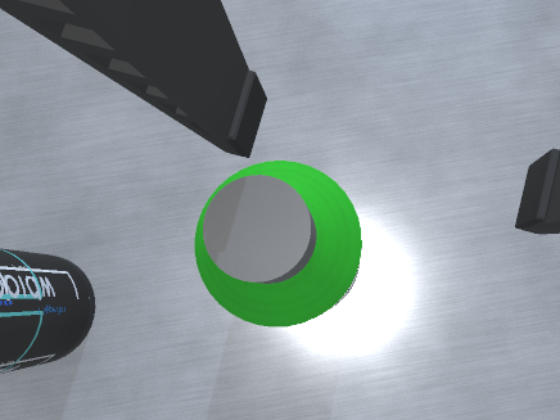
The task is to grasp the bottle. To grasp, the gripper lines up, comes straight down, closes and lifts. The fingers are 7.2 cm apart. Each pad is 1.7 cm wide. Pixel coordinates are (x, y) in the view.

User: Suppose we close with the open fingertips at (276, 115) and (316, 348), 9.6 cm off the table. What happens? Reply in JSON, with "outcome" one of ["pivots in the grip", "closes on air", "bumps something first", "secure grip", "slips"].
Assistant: {"outcome": "secure grip"}
